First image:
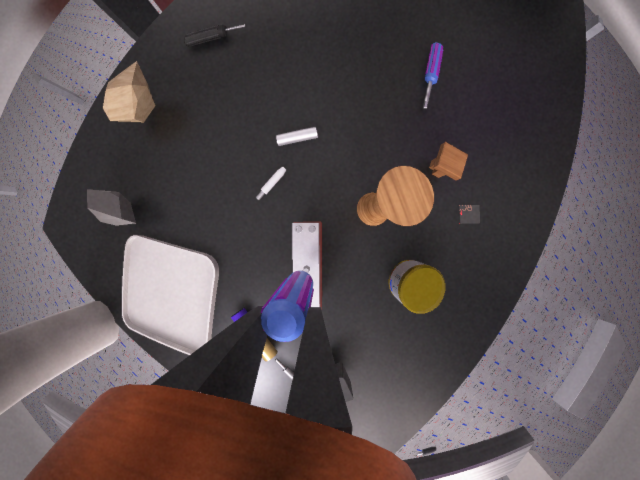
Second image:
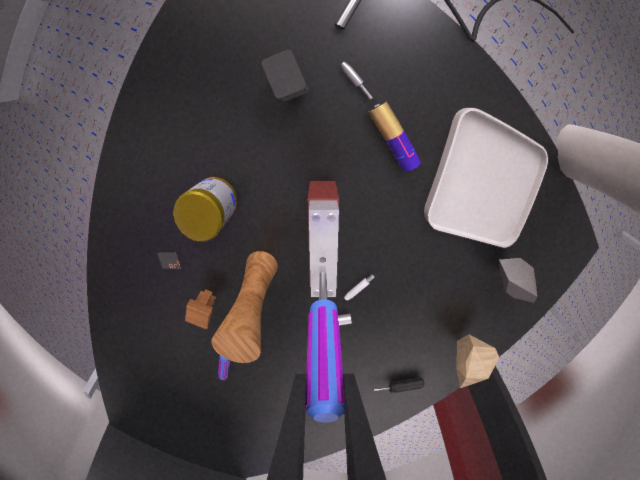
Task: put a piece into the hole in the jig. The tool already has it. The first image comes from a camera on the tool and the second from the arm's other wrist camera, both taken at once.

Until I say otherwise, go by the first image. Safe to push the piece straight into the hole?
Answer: Yes. It's lined up and straight, so push it straight in.
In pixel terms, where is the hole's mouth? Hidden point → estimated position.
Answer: (306, 268)
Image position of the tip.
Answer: (305, 271)
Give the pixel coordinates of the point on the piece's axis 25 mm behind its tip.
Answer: (303, 276)
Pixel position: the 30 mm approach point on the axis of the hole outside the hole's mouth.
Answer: (303, 274)
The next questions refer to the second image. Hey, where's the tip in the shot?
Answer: (322, 267)
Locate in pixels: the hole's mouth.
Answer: (322, 259)
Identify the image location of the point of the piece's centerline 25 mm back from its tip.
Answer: (323, 286)
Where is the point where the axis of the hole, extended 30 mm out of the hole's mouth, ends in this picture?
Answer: (323, 281)
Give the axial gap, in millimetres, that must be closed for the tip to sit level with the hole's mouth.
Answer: 12 mm
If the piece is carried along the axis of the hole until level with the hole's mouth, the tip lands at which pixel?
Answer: (322, 259)
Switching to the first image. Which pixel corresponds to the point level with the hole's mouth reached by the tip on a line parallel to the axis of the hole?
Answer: (306, 269)
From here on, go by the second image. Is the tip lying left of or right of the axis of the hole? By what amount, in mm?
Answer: 0 mm
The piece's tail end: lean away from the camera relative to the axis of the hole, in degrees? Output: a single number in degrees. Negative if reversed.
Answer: 0
